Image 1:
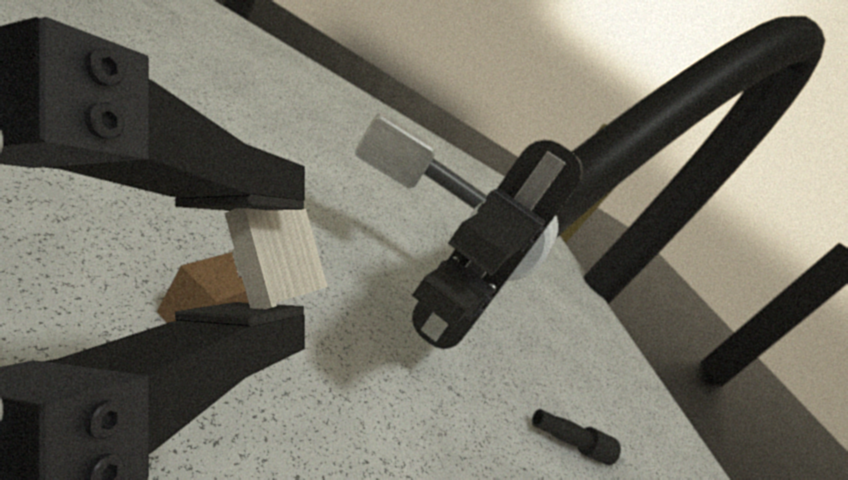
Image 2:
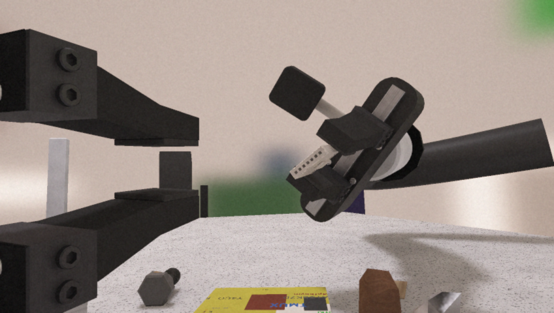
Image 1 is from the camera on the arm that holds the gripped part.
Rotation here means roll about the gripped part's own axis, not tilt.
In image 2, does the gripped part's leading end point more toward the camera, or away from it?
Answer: toward
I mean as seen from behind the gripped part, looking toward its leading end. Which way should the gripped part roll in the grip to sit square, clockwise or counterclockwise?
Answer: clockwise
